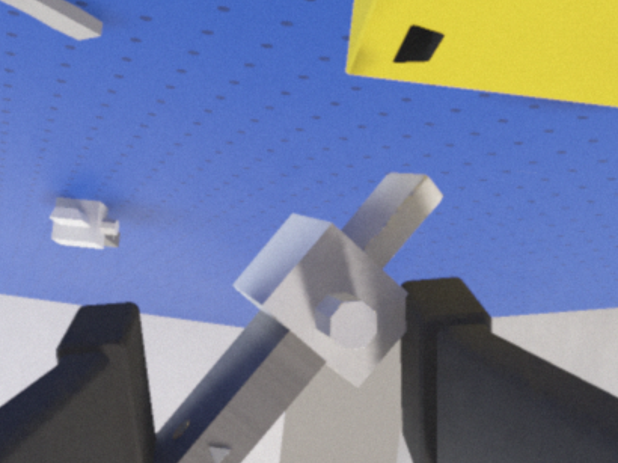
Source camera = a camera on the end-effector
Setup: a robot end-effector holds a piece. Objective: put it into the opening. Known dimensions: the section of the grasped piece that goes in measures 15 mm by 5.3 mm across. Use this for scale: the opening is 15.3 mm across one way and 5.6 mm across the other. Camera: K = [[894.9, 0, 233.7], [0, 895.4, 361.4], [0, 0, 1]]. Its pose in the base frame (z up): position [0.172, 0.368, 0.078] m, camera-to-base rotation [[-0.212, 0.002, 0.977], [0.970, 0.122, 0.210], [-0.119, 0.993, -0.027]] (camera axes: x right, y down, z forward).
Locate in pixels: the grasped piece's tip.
x=418, y=184
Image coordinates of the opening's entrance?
x=418, y=46
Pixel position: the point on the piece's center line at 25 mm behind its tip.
x=313, y=308
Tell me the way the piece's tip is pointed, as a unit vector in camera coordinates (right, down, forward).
[0.64, -0.76, -0.04]
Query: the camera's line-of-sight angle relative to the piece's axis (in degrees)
76.3 degrees
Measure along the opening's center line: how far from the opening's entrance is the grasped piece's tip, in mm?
20 mm
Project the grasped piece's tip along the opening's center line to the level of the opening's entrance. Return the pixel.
x=432, y=57
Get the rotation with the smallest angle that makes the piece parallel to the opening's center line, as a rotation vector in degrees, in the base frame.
[-32, -11, 0]
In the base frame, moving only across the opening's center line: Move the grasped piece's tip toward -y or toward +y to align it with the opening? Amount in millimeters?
-y, 4 mm
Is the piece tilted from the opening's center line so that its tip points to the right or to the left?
Right
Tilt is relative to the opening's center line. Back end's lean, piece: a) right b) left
b
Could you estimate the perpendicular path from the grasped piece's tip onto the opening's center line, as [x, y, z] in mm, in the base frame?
[-2.9, -3.6, 0.0]
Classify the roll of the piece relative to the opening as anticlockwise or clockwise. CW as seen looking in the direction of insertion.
Clockwise
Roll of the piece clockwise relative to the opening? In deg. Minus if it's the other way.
17.1
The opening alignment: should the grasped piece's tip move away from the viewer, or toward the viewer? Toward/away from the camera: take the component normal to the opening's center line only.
Toward
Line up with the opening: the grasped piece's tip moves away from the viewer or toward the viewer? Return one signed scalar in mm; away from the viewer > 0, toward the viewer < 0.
-4
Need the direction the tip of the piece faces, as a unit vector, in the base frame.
[-0.17, 0.52, -0.83]
